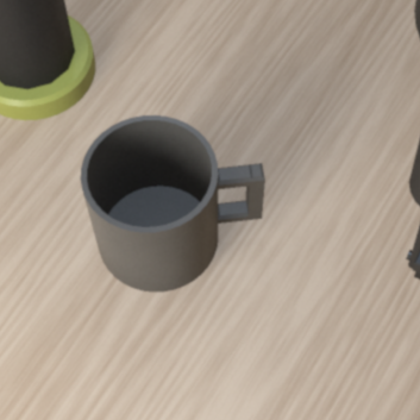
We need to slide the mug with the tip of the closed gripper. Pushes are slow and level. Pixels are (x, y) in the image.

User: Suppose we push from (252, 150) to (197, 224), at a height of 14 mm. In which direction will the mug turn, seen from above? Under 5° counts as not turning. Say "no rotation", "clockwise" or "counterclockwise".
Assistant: clockwise
